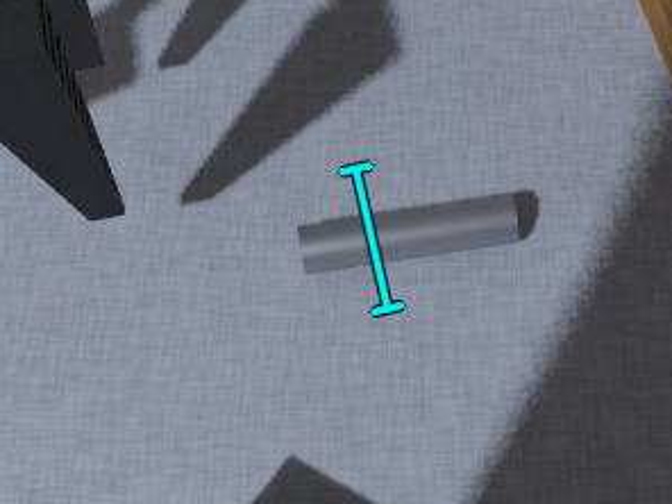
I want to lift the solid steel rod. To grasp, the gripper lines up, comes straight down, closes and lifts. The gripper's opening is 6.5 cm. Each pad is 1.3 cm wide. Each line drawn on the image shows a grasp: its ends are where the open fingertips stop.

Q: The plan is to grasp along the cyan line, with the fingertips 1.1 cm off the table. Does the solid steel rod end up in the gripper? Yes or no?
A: Yes
